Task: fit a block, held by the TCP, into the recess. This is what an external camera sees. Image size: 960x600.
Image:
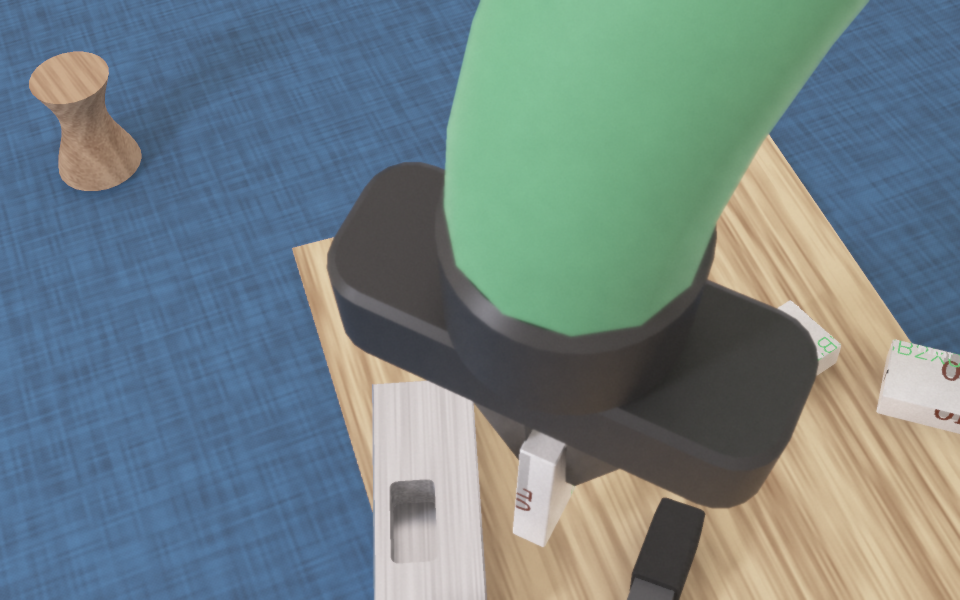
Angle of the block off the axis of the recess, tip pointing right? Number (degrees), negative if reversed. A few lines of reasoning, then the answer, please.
Tip at (545, 507)
30 mm back along its center line: (551, 462)
If it were straight, that would be at (546, 459)
The difference has a component of 4.9 px right
At about 3.18 px/mm, that's 4.9 / 3.18 = 1.5 mm
Its top leans asin(1.5 / 30) = 3° that way, so its tip points left
So: -3
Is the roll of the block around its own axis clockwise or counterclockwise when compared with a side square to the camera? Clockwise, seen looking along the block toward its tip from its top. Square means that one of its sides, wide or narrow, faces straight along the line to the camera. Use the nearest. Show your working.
Across its tip, its midline runs from (530, 501) to (560, 514)
Square to the camera, that would run from (529, 505) to (561, 510)
So it's rolled about 18° clockwise
So: clockwise
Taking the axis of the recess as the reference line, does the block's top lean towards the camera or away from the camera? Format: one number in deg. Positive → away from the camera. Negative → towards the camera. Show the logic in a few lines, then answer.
If it were straight, the block would be seen about 30° from end-on
It's seen about 28° from end-on
Its top leans 30 - 28 = 2° towards the camera, so its tip points away from the camera
So: -2
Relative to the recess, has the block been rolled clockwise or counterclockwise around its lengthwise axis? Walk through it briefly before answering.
Across its tip, its midline runs from (530, 501) to (560, 514)
Matched to the recess, that would run from (529, 508) to (561, 507)
So it's rolled about 30° clockwise
So: clockwise
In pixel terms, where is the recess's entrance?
(413, 520)
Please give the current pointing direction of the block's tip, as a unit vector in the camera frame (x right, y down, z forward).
[-0.02, 0.61, 0.80]
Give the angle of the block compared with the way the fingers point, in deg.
12°
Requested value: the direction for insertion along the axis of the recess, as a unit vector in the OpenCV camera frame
[0.04, 0.63, 0.78]
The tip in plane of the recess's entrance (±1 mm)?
yes
